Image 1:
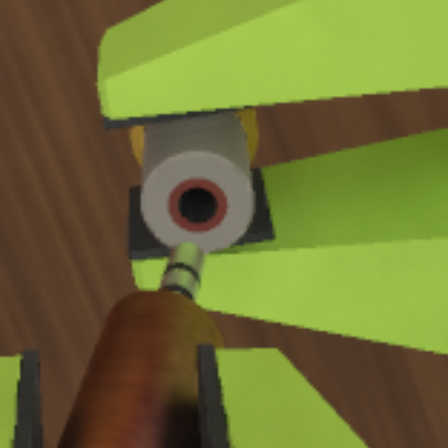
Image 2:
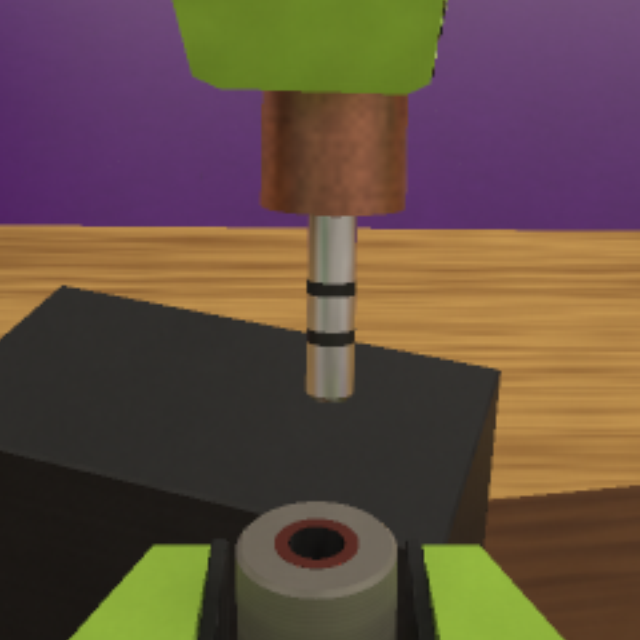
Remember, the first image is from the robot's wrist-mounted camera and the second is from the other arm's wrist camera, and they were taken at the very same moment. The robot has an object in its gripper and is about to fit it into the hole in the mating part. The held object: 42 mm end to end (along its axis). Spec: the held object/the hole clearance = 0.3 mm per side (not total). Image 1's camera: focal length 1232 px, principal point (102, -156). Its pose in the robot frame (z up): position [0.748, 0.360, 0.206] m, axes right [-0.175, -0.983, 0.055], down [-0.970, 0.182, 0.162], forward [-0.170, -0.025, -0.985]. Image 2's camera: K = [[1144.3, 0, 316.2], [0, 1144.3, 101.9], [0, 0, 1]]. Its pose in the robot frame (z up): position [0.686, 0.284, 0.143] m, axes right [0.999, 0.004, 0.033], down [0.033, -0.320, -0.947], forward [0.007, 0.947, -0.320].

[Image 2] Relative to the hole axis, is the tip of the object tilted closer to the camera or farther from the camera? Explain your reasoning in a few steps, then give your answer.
If it were straight, the object would be seen about 63° from end-on
It's seen about 73° from end-on
Its back end leans 73 - 63 = 10° farther from the camera, so its tip points closer to the camera
Final answer: closer
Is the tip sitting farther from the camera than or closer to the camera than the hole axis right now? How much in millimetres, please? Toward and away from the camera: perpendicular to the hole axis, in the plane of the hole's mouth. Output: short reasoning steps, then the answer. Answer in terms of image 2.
Image 2: tip at (329, 398), hole at (316, 543)
Image 1: tip at (188, 255), hole at (197, 205)
Let g be the gap along the axis, d the offset away from image 2's camera, and s the offset to the right in image 2
s ≈ 0.9 mm
In image 2 it looks 9.8 mm out along the axis: 0.84 g + 0.55 d = 9.8
In image 1 it looks -1.1 mm across the axis (right is positive): -0.99 d - 0.11 s = -1.1
Solving: g = 11.0 mm, d = 1.0 mm
Final answer: farther, 1.0 mm
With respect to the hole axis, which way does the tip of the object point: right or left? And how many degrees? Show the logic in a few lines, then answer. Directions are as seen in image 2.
Tip at (329, 398)
20 mm back along its center line: (334, 123)
If it were straight, that would be at (330, 130)
The difference has a component of 4.5 px right
At about 14.2 px/mm, that's 4.5 / 14.2 = 0.3 mm
Its back end leans asin(0.3 / 20) = 1° that way, so its tip points left
Final answer: left, 1°
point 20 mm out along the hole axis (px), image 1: (202, 317)
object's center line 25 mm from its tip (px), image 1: (136, 430)
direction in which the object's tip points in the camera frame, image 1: [0.23, -0.22, 0.95]
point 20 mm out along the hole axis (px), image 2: (316, 287)
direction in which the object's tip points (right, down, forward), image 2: [-0.02, 1.00, 0.04]
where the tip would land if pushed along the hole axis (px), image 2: (329, 535)
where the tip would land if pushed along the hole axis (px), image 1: (186, 198)
